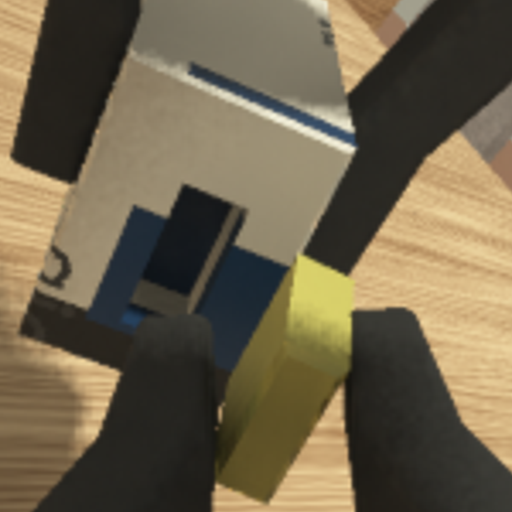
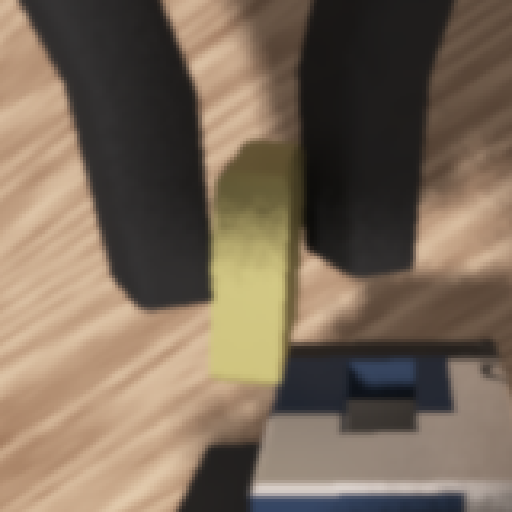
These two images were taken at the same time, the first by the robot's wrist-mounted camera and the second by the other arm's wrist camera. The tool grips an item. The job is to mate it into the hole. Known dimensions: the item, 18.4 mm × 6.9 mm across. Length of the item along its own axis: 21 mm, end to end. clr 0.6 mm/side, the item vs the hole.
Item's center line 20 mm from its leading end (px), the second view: [264, 166]
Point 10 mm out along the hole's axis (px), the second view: [377, 307]
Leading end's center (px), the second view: [256, 353]
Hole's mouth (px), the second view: [379, 394]

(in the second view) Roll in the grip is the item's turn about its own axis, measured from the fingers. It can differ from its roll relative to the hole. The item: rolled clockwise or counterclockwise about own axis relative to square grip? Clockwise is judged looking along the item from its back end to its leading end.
Clockwise
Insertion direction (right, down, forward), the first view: [-0.04, -0.53, 0.85]

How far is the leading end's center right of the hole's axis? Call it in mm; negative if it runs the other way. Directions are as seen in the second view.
-13.2

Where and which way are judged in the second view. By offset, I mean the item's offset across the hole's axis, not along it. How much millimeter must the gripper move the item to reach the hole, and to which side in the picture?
13.2 mm to the right

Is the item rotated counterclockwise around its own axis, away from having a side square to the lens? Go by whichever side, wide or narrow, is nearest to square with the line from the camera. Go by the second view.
No
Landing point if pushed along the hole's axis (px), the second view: [259, 397]
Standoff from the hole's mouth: 5.2 mm
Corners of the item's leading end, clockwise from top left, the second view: [242, 324], [288, 328], [271, 385], [219, 380]
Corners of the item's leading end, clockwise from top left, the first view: [301, 259], [344, 279], [279, 391], [239, 373]
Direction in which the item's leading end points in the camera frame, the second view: [-0.10, 0.90, 0.42]
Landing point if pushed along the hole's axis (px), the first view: [289, 305]

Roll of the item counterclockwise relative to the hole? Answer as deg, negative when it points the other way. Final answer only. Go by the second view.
-1
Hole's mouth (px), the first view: [183, 267]
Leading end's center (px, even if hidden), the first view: [290, 327]
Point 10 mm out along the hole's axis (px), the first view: [178, 311]

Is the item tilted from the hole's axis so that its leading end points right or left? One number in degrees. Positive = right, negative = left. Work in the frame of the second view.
-6

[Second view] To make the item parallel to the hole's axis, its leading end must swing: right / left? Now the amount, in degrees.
Right, 6°

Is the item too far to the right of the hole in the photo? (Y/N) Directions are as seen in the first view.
Y

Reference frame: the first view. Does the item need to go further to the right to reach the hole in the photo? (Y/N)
N
